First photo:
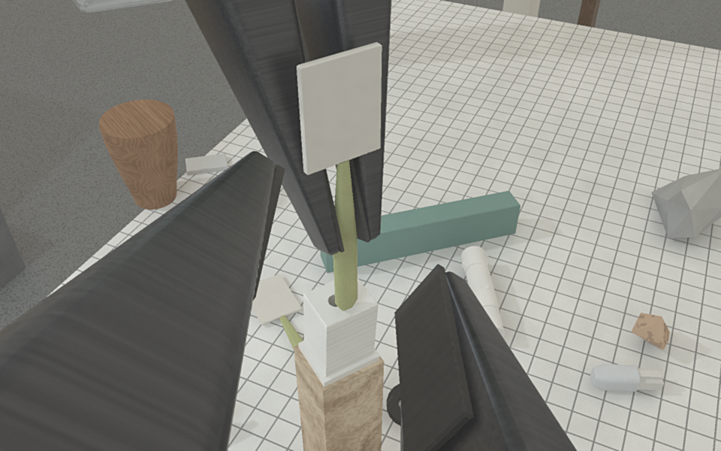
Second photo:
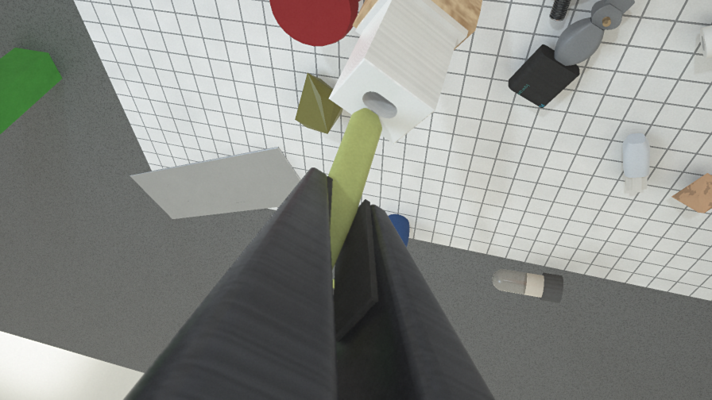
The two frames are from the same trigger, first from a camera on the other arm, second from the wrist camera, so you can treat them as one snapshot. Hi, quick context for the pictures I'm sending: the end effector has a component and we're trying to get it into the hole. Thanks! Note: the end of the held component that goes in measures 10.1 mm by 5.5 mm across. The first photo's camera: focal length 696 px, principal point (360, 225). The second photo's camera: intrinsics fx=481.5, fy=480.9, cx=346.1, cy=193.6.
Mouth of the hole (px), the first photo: (340, 298)
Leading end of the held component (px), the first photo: (346, 306)
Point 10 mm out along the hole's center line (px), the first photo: (341, 282)
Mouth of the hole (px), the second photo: (379, 105)
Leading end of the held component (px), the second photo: (369, 114)
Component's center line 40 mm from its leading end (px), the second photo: (334, 216)
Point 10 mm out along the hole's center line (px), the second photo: (370, 128)
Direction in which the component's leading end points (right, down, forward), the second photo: [0.24, -0.72, 0.65]
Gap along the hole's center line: 0.3 mm
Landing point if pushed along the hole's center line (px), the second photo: (369, 114)
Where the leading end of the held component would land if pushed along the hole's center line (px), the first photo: (346, 307)

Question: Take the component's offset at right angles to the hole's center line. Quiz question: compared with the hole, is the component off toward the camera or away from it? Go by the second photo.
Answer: Away from it

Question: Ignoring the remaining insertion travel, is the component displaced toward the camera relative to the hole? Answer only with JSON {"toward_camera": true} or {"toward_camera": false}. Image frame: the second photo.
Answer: {"toward_camera": false}

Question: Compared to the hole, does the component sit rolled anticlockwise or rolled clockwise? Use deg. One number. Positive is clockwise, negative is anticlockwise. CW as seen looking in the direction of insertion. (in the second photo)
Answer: -2

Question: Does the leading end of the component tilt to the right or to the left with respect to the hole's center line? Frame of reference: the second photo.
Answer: Left

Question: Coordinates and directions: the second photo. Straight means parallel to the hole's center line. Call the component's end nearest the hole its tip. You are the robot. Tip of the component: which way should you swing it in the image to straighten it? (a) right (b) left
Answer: a

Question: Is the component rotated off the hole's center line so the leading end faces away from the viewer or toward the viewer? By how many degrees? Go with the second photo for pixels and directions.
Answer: Away, 6 deg

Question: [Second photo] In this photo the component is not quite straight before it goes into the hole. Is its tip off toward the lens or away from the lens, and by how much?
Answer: Away from the lens, 6°

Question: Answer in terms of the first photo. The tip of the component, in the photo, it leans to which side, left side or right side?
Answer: right
